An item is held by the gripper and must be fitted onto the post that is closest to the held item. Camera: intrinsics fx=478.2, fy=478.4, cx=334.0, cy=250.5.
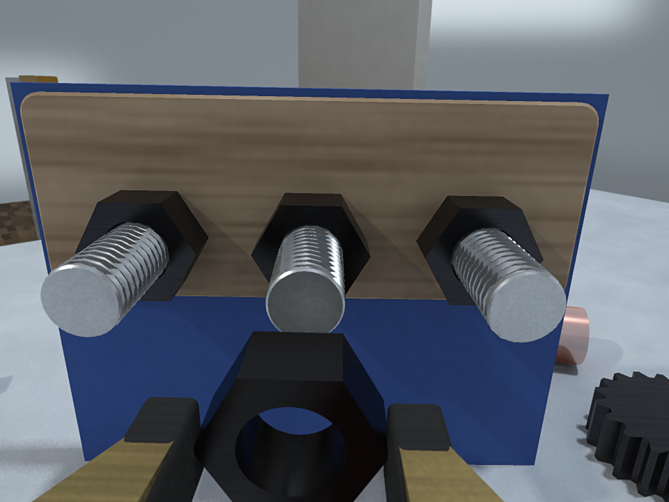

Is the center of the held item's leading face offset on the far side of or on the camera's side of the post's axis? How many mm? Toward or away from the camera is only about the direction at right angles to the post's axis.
Far side, 11.0 mm
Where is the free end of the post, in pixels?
(305, 306)
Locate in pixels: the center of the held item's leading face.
(298, 396)
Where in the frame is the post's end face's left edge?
(267, 302)
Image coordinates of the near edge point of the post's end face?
(308, 271)
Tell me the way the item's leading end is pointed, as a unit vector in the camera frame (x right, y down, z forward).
[0.02, -0.34, 0.94]
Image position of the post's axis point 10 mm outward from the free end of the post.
(302, 331)
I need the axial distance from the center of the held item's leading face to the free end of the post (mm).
13.1 mm
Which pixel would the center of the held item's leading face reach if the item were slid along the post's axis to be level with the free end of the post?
(302, 355)
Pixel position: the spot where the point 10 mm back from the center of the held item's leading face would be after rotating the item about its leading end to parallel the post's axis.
(294, 436)
